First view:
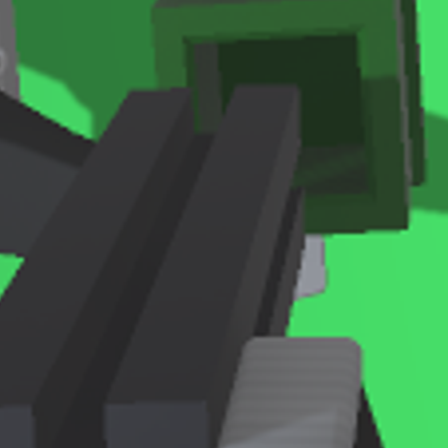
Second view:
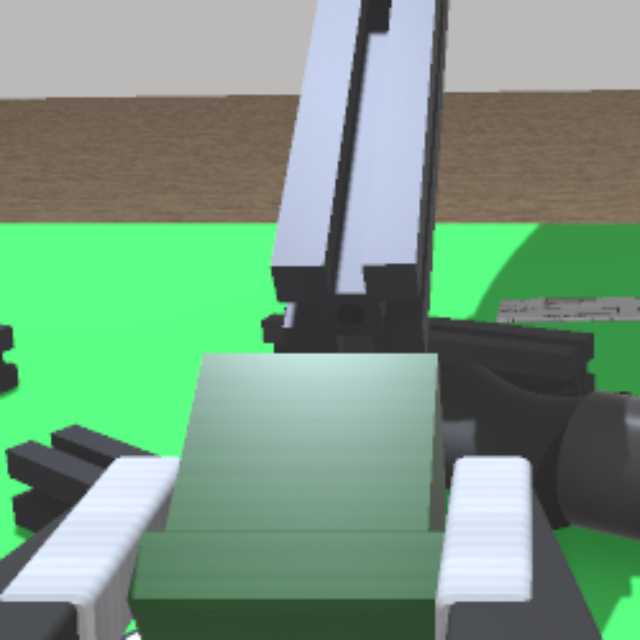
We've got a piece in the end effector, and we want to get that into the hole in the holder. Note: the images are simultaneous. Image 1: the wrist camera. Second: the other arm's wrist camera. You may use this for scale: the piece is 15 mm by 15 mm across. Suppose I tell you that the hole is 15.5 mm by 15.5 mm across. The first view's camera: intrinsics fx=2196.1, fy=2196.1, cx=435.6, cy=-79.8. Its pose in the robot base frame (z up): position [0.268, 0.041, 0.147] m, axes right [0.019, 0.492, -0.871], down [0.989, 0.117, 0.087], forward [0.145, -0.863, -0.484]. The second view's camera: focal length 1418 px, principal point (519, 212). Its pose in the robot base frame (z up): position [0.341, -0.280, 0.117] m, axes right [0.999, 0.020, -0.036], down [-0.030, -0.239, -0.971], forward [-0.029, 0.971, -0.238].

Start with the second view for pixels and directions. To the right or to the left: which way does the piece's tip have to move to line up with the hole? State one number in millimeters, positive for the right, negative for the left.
-0.6
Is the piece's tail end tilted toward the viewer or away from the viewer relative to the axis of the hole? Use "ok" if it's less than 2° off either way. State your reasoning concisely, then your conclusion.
Tip at (350, 314)
50 mm back along its center line: (383, 34)
If it were straight, that would be at (383, 34)
The difference has a component of 0.2 px toward the viewer
At about 6.13 px/mm, that's 0.2 / 6.13 = 0.0 mm
Its tail end leans asin(0.0 / 50) = 0° that way
Answer: ok
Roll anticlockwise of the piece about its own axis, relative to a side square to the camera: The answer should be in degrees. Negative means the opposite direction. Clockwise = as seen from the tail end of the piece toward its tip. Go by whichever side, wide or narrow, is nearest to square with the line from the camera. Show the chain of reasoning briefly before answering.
Across its tip, its midline runs from (280, 315) to (421, 313)
Square to the camera, that would run from (279, 306) to (420, 322)
So it's rolled about 11° clockwise
Answer: -11
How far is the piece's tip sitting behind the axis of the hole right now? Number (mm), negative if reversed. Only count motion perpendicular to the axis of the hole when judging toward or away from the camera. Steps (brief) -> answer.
The second view: tip at (350, 314), hole at (331, 426)
The first view: tip at (217, 168), hole at (280, 120)
Let g be the gap along the axis, d the offset away from the second view's camera, and s the offset to the right in the second view
s ≈ 0.6 mm
In the second view it looks 11.9 mm out along the axis: 0.79 g - 0.61 d = 11.9
In the first view it looks -4.1 mm across the axis (right is positive): 0.87 d + 0.5 s = -4.1
Solving: g = 11.2 mm, d = -5.1 mm
Answer: -5.1
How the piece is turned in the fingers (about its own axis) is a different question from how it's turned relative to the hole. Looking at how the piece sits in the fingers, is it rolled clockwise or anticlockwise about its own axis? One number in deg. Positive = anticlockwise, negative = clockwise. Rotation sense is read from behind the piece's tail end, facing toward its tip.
2
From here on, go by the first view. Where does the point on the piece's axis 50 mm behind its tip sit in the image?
(143, 360)
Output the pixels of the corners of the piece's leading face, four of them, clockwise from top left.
(130, 89), (298, 84), (304, 246), (138, 251)
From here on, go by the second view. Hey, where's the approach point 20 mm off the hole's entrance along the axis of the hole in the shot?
(348, 286)
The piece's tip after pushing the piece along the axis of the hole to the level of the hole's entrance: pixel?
(341, 395)
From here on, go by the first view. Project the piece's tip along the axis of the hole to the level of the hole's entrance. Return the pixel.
(229, 138)
